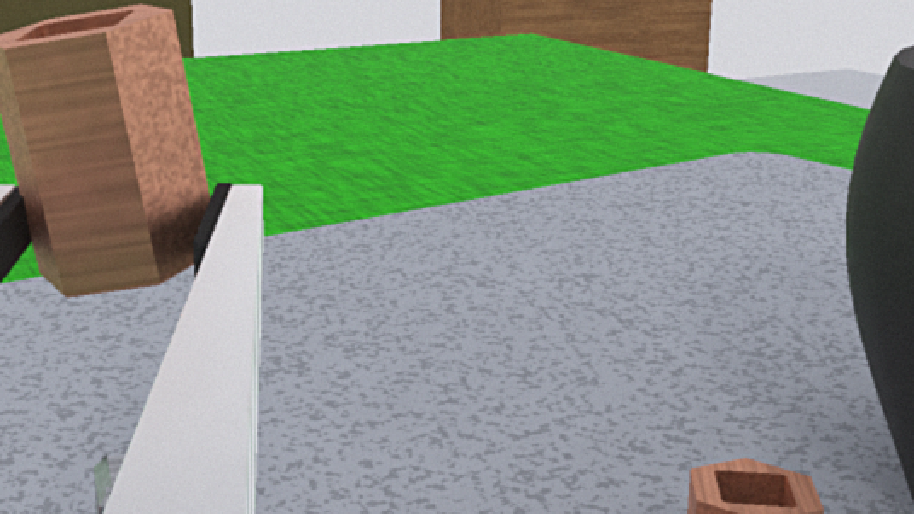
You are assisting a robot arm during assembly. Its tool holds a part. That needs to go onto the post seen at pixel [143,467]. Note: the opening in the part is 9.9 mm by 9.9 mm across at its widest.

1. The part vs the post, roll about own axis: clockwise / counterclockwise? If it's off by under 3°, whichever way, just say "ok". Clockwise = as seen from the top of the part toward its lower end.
Clockwise

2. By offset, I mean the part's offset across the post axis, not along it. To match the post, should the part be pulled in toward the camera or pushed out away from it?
Pulled in

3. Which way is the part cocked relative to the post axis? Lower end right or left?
Right

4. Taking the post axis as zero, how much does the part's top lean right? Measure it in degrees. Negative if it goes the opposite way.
-9
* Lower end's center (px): (129, 263)
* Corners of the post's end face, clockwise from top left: (101, 454), (177, 446), (187, 480), (106, 489)
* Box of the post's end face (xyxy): [101, 446, 187, 489]
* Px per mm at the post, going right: 10.1
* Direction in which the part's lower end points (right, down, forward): [0.17, 0.94, 0.29]
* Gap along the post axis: 19.1 mm
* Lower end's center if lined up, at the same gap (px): (133, 286)
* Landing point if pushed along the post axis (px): (139, 435)
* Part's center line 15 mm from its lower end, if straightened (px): (122, 118)
